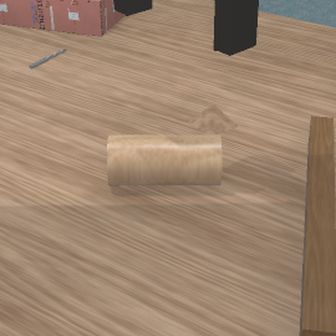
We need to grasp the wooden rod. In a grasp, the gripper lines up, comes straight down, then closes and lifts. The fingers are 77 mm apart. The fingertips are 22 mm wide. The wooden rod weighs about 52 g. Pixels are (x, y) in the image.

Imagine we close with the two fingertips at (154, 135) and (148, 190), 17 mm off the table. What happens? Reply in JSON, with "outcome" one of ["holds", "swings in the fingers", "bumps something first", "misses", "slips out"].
{"outcome": "holds"}
